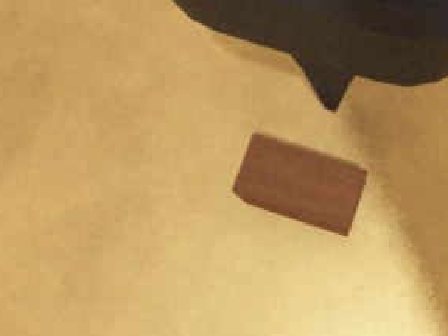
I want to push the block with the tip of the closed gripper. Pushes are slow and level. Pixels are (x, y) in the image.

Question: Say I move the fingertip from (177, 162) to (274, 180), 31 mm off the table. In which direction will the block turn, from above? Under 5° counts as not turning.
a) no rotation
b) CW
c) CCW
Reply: a
